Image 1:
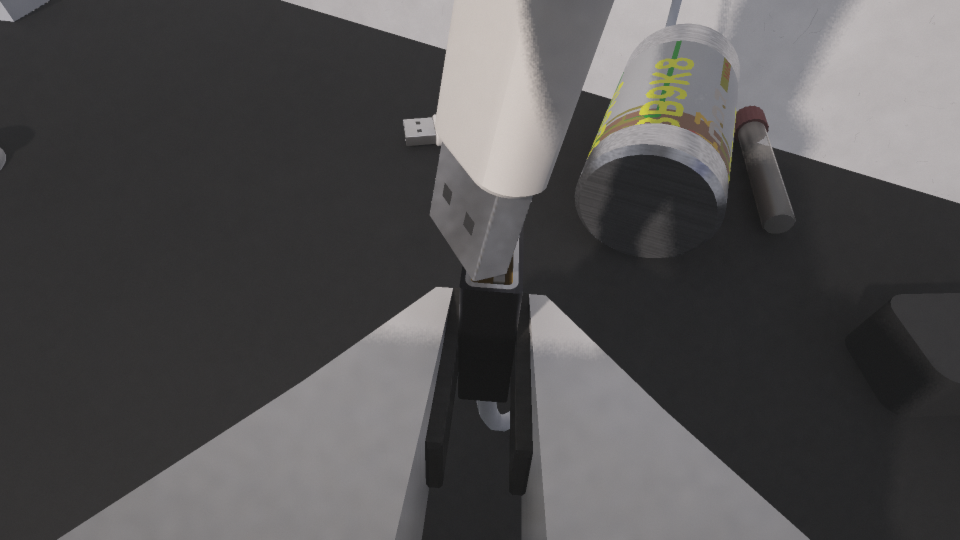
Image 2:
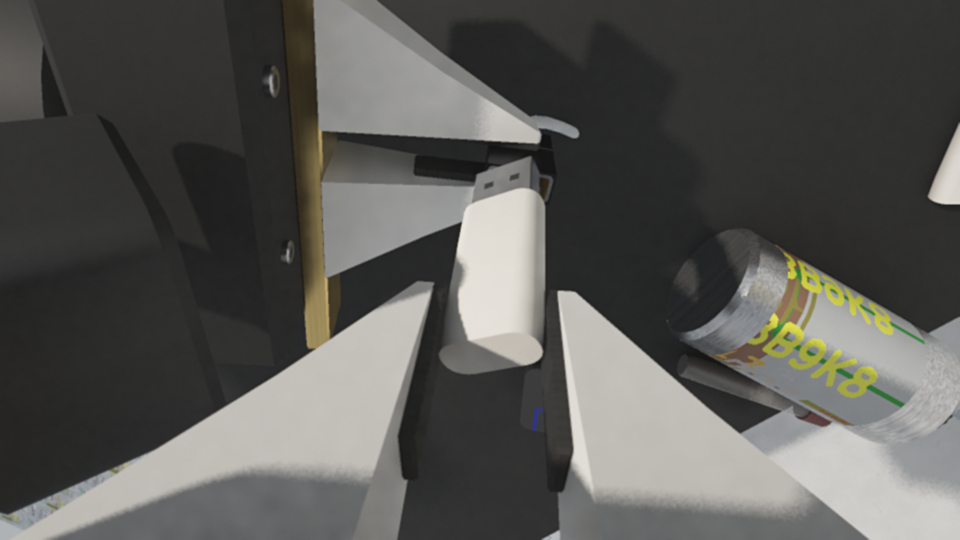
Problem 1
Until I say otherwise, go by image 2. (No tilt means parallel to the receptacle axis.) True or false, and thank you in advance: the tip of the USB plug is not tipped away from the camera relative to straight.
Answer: True
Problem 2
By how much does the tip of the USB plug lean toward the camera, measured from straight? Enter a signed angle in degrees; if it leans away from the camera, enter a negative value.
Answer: 9.4°
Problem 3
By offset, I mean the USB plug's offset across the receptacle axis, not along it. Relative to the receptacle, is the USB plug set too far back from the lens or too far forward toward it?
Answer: Too far forward toward the lens, 4 mm.
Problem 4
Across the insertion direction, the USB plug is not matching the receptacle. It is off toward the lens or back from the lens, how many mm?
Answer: Toward the lens, 4 mm.
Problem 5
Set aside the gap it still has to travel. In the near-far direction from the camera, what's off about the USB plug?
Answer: It's too near the camera.
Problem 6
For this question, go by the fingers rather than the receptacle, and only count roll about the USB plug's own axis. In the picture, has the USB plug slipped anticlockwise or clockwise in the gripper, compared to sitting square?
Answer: anticlockwise
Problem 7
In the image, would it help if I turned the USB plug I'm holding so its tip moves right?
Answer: No
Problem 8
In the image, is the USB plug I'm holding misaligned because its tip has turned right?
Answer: Yes
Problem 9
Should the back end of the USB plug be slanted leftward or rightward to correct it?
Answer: It should be slanted rightward.
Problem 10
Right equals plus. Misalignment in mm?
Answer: -2 mm
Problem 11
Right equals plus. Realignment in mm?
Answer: 2 mm
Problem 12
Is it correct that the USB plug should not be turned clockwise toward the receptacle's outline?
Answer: No
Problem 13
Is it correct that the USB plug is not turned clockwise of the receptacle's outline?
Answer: Yes
